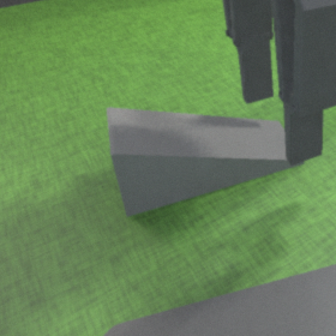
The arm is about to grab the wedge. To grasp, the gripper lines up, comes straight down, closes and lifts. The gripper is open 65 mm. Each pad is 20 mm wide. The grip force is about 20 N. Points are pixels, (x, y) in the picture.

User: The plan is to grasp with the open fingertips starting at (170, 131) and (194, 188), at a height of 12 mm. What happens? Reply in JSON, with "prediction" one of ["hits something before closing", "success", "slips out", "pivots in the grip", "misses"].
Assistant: {"prediction": "success"}
